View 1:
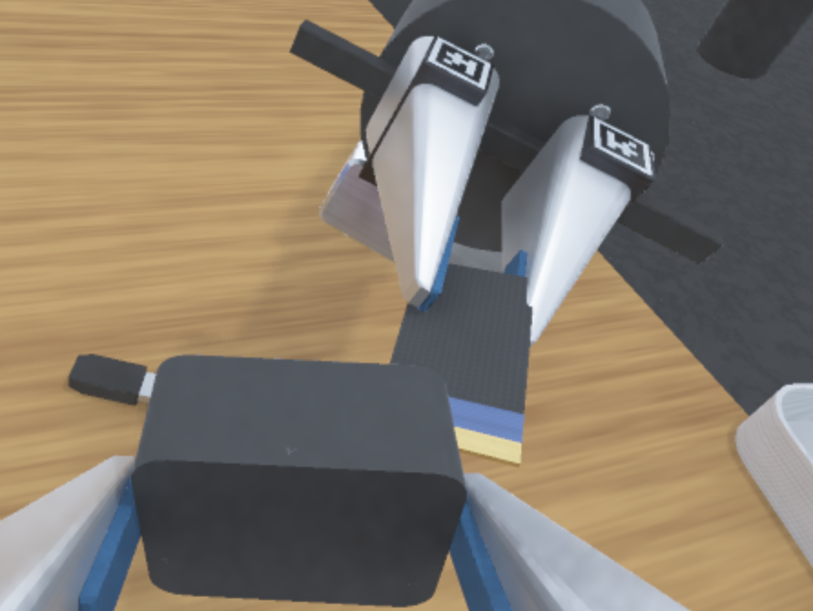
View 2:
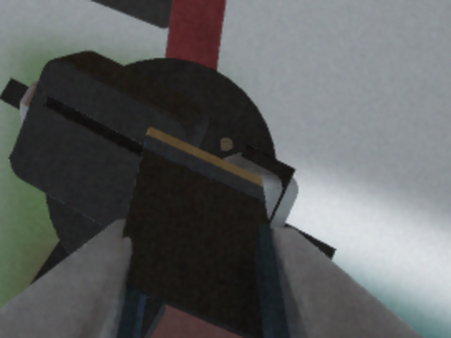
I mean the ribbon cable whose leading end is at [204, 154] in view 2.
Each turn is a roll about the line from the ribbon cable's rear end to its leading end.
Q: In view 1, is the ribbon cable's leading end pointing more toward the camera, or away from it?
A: Toward

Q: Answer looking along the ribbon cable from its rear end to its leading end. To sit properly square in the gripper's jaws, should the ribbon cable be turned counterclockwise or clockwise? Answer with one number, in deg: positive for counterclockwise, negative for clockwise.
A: 23

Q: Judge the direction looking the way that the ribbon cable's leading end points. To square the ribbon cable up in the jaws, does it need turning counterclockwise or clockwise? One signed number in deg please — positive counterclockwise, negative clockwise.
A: 23

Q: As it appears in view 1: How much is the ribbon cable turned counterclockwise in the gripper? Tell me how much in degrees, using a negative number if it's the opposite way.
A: 23
